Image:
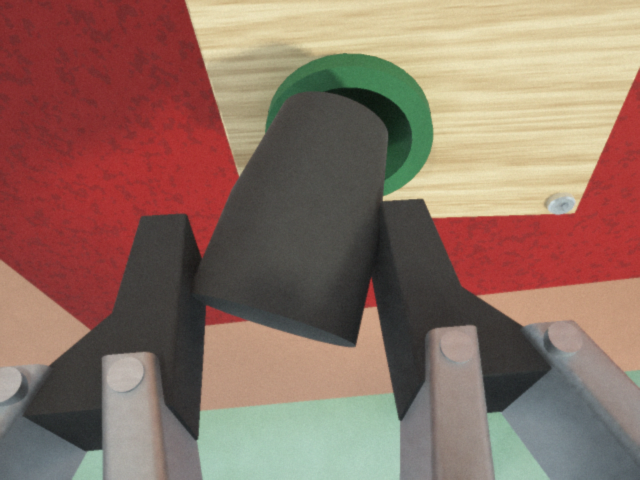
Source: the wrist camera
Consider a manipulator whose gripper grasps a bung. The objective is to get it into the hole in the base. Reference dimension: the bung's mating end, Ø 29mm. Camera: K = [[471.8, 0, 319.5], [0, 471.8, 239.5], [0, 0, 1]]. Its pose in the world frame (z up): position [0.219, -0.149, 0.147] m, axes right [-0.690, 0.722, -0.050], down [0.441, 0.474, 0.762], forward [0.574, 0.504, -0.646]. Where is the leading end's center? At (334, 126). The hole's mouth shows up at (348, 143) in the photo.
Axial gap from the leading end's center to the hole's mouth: 9.6 mm

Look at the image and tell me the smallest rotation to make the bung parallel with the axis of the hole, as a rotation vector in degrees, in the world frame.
[6, -27, 0]
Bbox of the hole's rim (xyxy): [285, 87, 411, 189]

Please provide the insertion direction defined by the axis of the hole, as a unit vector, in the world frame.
[0.00, 0.00, -1.00]
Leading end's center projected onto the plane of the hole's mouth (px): (335, 98)
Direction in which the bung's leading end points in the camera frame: [0.28, -0.92, 0.27]

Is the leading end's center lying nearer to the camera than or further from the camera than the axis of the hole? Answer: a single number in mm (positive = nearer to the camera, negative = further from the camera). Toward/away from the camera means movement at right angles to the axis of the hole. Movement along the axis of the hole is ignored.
11.8

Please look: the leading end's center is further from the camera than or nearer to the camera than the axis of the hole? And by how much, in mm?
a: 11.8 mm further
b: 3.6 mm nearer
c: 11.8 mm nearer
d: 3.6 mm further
c
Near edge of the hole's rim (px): (350, 87)

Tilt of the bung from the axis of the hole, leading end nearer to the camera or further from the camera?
Nearer

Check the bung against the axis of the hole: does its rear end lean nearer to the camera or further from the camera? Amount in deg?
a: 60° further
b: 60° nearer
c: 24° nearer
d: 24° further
d

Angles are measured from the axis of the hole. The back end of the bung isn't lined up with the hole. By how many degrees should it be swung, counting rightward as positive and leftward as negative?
+14°

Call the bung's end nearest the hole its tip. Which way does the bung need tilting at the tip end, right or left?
Left

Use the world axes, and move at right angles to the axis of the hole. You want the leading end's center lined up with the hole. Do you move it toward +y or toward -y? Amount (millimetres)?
10.4 mm +y
